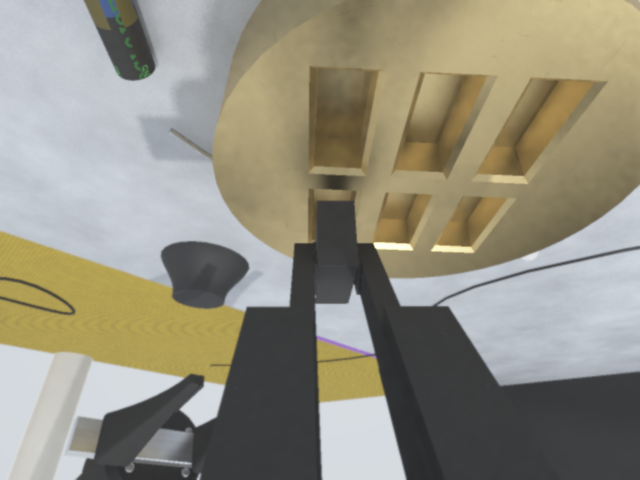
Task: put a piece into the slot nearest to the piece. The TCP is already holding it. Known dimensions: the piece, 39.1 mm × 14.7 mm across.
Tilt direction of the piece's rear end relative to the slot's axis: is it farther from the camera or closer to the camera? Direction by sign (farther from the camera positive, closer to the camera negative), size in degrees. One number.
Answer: +1
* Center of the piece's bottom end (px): [332, 225]
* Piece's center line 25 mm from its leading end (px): [334, 279]
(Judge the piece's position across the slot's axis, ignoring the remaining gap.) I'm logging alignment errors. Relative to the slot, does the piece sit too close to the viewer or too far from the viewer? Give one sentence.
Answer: It sits too close to the viewer.
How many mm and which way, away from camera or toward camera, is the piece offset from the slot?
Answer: 7 mm toward the camera.
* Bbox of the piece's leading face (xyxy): [314, 199, 354, 247]
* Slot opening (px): [332, 221]
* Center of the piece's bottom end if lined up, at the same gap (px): [331, 233]
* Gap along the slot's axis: 7 mm
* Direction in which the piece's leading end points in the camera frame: [-0.01, -0.87, 0.49]
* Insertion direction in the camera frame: [0.03, -0.86, 0.51]
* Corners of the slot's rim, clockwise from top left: [313, 191], [357, 193], [347, 244], [311, 243]
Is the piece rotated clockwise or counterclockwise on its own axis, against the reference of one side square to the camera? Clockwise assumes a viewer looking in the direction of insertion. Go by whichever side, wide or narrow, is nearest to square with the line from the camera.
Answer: Clockwise
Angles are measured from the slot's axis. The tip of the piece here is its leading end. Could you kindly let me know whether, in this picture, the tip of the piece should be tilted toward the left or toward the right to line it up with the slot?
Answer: The tip should be tilted toward the right.
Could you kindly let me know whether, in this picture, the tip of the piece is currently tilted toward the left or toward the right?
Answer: The tip is tilted toward the left.
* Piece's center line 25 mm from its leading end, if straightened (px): [331, 278]
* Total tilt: 3°
